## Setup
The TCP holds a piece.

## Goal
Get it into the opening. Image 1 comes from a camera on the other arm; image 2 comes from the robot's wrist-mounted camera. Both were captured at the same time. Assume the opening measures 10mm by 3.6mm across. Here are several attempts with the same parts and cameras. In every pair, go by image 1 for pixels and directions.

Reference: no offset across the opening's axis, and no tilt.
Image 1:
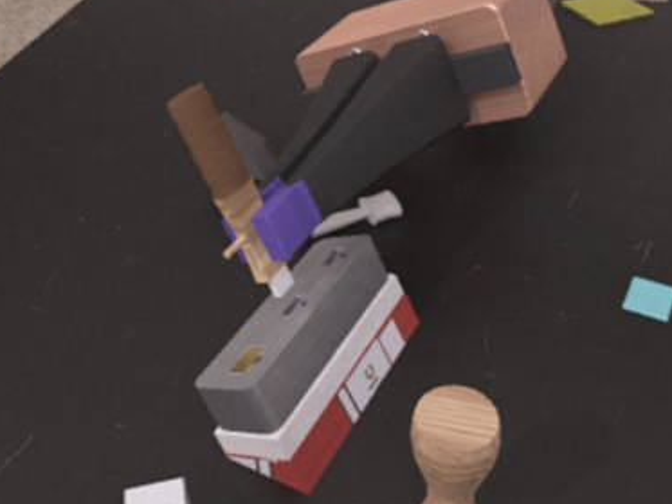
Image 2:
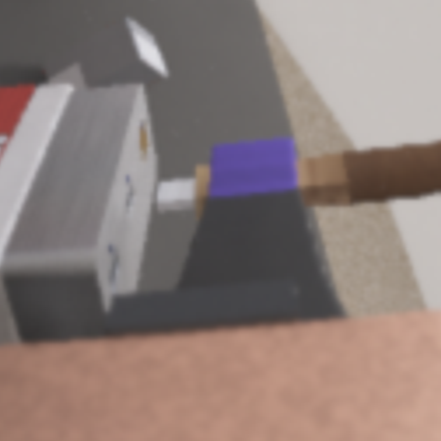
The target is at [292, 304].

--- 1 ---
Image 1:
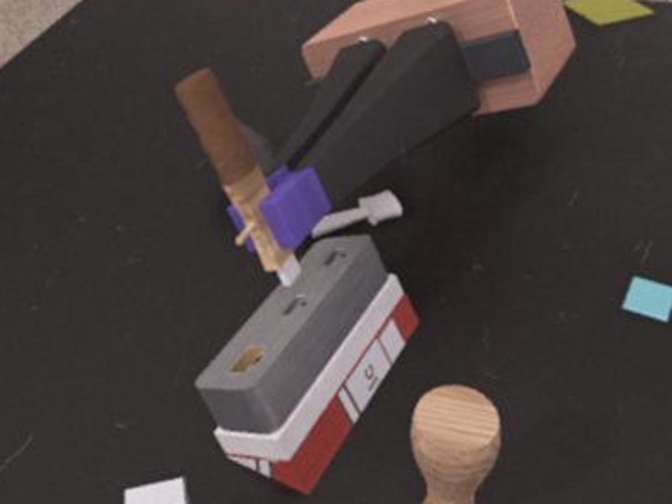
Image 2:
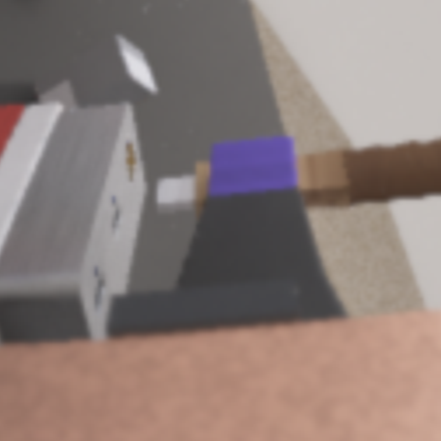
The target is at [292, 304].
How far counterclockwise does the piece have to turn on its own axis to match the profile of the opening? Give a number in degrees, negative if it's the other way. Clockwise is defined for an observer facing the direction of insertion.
-7

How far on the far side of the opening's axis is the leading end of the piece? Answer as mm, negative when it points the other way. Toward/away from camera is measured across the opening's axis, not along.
-4

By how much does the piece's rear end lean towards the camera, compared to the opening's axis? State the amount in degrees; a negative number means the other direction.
0

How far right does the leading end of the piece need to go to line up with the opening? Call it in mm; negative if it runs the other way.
-4
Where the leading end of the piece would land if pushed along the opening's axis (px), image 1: [305, 303]

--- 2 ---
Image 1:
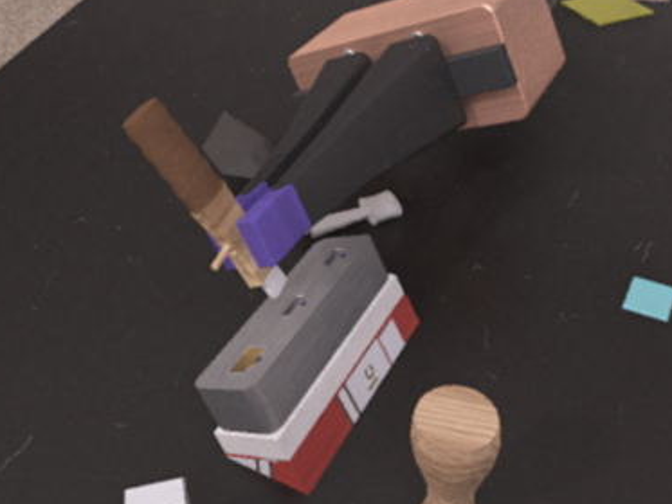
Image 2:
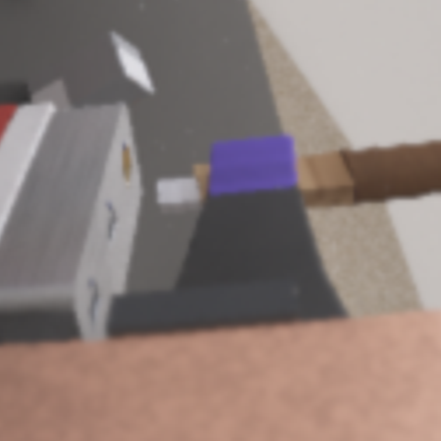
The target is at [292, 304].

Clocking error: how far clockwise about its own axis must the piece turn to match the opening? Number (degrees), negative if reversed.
5

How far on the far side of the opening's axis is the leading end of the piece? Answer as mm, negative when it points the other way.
-6

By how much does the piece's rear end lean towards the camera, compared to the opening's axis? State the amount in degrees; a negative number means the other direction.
2

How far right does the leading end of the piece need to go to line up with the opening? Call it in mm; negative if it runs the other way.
1
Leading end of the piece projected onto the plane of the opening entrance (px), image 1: [292, 313]

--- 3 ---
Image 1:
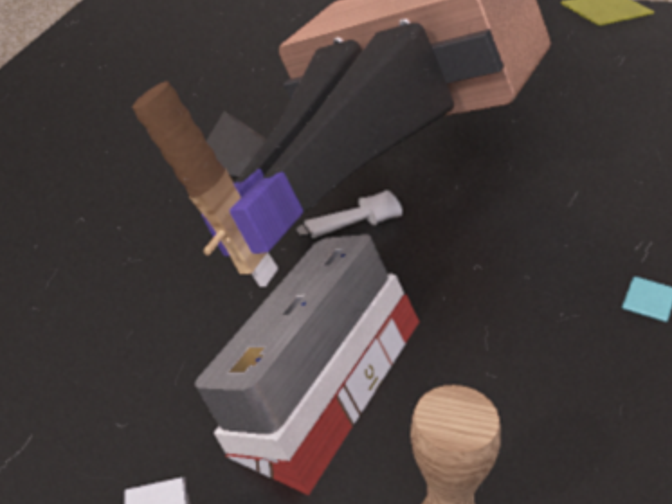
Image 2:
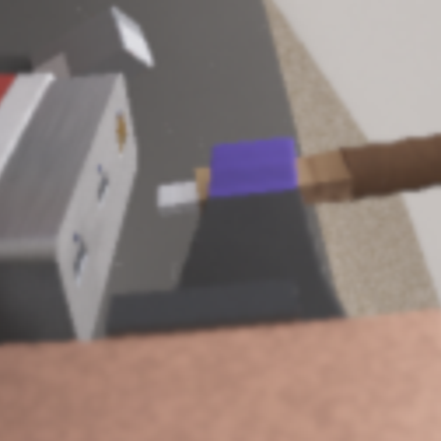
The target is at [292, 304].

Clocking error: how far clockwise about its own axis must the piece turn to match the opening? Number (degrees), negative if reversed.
0

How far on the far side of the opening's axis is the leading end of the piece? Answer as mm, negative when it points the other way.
3

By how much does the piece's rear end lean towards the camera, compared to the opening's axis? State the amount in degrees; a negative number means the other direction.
4

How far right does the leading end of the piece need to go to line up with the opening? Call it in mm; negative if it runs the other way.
3
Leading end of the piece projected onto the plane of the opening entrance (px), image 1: [283, 305]

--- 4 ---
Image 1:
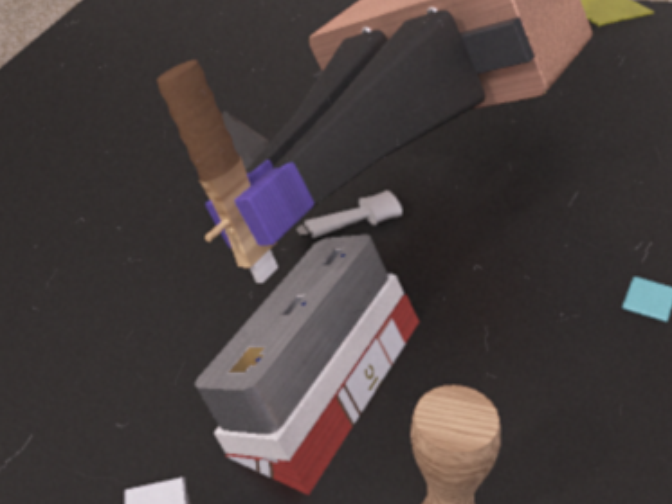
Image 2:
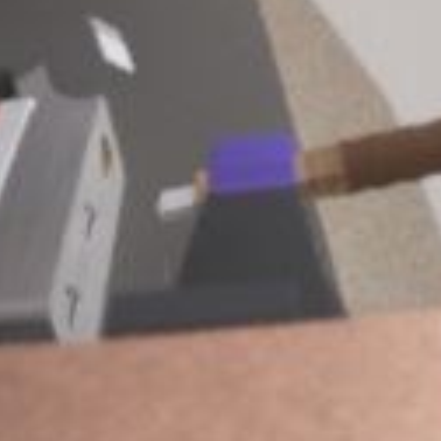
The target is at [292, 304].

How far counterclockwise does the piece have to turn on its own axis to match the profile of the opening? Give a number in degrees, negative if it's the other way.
5

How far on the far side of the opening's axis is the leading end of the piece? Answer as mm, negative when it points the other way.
-3

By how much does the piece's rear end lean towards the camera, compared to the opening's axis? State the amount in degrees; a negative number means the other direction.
4

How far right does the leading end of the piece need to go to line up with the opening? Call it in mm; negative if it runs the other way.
3
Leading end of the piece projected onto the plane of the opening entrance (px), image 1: [286, 312]

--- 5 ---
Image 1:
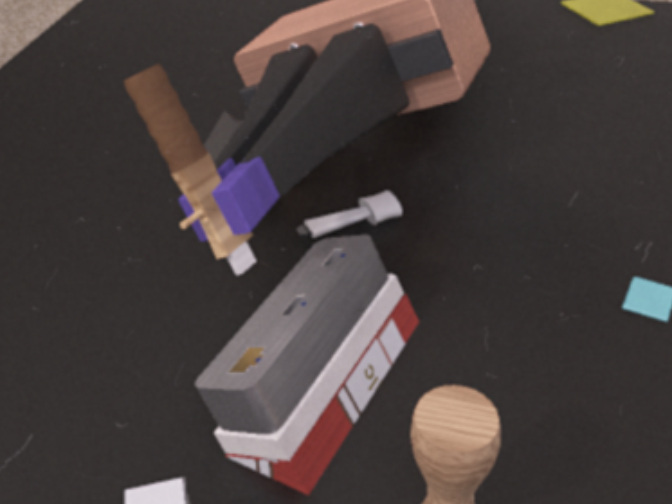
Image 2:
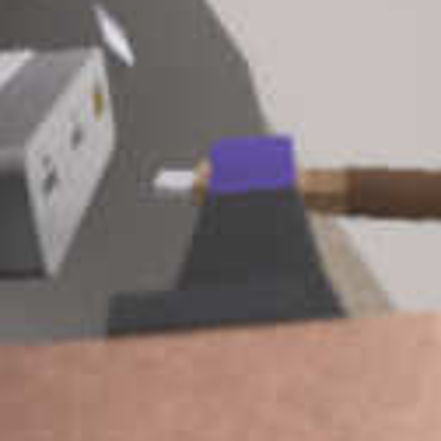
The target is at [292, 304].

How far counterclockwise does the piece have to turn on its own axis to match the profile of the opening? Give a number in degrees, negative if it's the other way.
-1

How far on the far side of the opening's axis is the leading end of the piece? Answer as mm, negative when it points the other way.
9

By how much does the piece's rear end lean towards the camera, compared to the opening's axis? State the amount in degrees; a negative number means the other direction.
-9

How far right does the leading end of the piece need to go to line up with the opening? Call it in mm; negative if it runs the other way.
8
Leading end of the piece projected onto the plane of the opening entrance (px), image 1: [266, 305]
